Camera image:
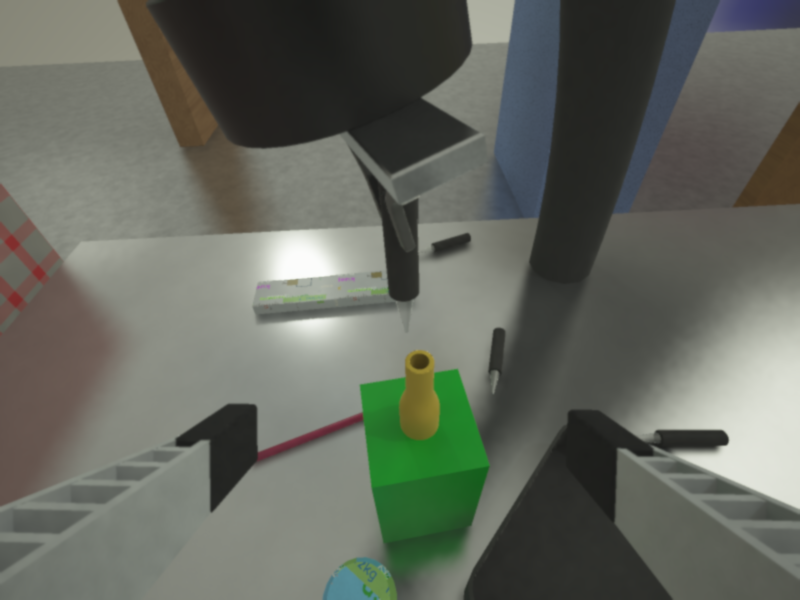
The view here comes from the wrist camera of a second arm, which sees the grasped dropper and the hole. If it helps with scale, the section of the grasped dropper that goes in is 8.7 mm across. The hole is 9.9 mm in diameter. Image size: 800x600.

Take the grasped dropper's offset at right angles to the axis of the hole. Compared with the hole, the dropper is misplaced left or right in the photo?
Left
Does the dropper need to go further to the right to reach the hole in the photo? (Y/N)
Y
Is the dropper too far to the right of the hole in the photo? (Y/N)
N
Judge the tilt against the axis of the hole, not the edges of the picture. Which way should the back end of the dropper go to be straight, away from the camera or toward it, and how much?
Toward the camera, 3.8 degrees.
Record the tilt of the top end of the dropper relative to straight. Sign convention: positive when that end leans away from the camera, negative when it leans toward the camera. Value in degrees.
3.8°
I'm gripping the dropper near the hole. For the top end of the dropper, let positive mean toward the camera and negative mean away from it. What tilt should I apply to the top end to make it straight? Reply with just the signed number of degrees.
3.8
